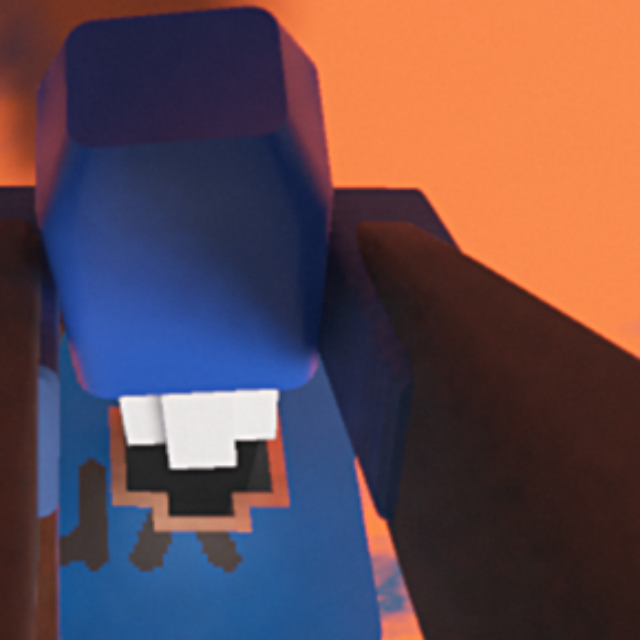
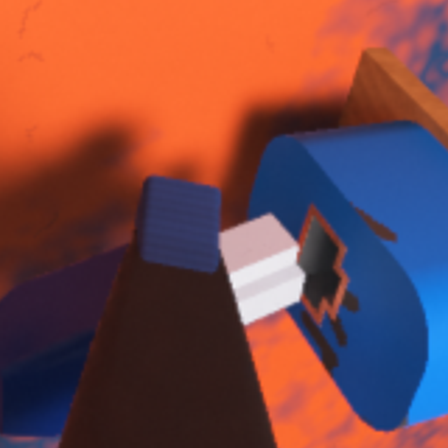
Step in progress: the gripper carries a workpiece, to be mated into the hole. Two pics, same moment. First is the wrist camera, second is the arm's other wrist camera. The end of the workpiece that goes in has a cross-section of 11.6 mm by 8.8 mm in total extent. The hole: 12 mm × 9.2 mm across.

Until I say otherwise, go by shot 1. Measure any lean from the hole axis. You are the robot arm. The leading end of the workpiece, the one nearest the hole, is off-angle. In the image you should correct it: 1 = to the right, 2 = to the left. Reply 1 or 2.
2

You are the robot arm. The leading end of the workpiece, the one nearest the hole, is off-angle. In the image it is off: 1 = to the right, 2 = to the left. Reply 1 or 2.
1

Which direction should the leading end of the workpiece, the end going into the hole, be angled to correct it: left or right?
left

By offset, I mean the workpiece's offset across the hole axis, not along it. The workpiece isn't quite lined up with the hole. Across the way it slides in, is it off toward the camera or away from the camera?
away

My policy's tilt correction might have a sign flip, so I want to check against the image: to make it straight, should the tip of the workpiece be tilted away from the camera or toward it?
The tip should be tilted toward the camera.
